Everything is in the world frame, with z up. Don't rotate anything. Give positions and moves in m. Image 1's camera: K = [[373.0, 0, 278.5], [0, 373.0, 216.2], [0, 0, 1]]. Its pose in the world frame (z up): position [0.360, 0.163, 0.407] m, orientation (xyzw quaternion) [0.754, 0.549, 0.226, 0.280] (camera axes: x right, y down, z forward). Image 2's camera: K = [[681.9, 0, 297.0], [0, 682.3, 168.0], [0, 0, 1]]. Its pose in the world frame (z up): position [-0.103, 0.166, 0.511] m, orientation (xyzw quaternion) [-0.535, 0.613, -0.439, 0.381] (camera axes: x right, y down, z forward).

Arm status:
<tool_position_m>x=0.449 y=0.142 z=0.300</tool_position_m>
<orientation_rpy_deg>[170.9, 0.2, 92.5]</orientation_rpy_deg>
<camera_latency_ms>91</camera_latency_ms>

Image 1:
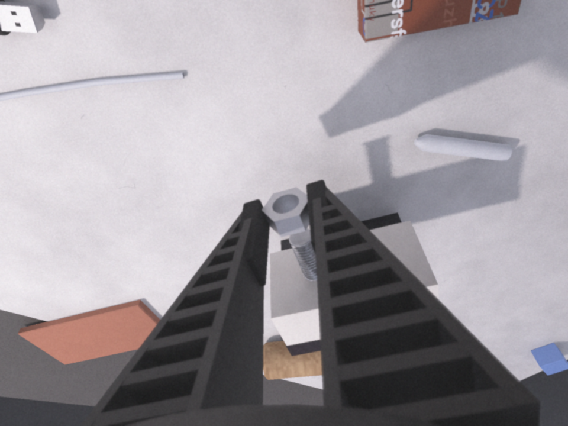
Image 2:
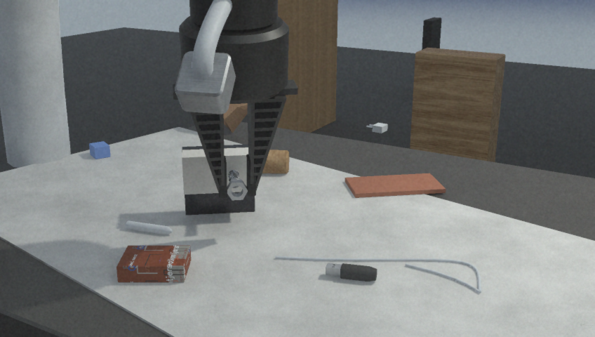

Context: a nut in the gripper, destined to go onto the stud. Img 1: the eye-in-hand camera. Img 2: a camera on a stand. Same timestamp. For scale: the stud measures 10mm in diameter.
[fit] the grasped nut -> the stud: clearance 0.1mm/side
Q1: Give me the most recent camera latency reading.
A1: 91 ms
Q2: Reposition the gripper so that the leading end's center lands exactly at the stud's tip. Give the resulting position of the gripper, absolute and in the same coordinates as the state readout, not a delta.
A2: x=0.457 y=0.143 z=0.301
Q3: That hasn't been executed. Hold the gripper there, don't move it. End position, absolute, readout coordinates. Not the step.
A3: x=0.449 y=0.142 z=0.300
